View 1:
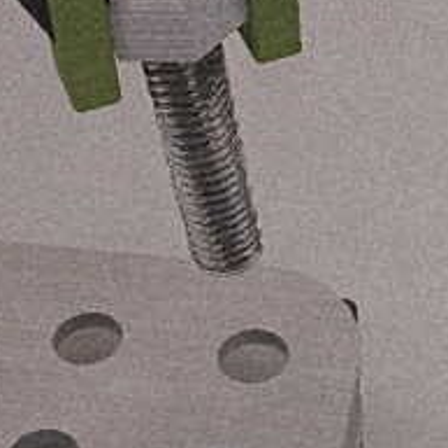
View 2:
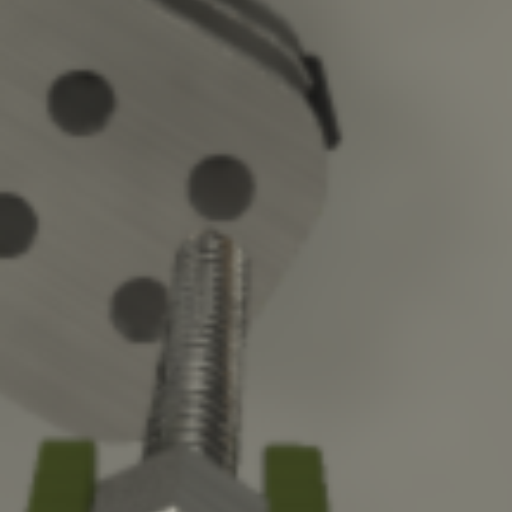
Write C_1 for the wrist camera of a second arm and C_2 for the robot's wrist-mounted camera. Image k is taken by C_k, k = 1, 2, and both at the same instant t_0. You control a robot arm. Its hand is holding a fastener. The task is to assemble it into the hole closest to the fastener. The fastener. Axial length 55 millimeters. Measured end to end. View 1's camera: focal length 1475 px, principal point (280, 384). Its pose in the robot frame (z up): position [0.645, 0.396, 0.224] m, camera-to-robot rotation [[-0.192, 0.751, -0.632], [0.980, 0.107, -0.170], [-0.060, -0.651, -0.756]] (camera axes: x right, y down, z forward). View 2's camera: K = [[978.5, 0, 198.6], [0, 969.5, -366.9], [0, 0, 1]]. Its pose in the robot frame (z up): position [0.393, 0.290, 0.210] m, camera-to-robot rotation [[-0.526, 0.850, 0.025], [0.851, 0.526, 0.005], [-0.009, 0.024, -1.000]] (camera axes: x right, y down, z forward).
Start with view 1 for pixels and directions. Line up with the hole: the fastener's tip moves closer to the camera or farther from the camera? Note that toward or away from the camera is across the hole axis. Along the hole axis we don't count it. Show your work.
View 1: tip at (228, 251), hole at (253, 356)
View 2: tip at (212, 263), hole at (221, 188)
Let g be the gap along the axis, d the offset away from view 1's camera, and s the offset to the right in view 1
s ≈ -2.1 mm
In view 1 it looks 17.0 mm out along the axis: 0.67 g + 0.74 d = 17.0
In view 2 it looks 10.3 mm out along the axis: 0.52 g - 0.82 d + 0.24 s = 10.3
Solving: g = 23.5 mm, d = 1.7 mm
Answer: closer

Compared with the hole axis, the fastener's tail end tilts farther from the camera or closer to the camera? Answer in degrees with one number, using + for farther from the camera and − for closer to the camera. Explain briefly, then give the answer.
If it were straight, the fastener would be seen about 46° from end-on
It's seen about 45° from end-on
Its tail end leans 46 - 45 = 1° closer to the camera, so its tip points farther from the camera
Answer: -1

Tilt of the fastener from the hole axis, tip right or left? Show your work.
Tip at (228, 251)
30 mm back along its center line: (194, 106)
If it were straight, that would be at (209, 102)
The difference has a component of 16.2 px left
At about 6.91 px/mm, that's 16.2 / 6.91 = 2.3 mm
Its tail end leans asin(2.3 / 30) = 4° that way, so its tip points right
Answer: right

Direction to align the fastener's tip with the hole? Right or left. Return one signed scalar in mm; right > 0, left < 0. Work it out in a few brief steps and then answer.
Tip at (228, 251), hole at (253, 356)
Gap along the axis ≈ 23.5 mm
Pushed straight in, it lands at (240, 350)
Its miss has a component of 12.5 px left
Scale that way ≈ 5.82 px/mm
Offset = 12.5 / 5.82 = 2.1 mm
Answer: 2.1

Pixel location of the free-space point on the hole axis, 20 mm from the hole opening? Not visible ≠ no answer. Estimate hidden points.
(244, 273)

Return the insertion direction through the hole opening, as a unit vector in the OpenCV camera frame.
[0.06, 0.65, 0.76]

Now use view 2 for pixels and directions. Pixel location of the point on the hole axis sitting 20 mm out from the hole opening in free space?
(222, 261)

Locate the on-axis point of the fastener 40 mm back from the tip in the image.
(186, 491)

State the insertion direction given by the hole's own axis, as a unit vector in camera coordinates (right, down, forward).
[0.01, -0.02, 1.00]

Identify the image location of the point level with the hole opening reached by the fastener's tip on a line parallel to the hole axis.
(211, 176)
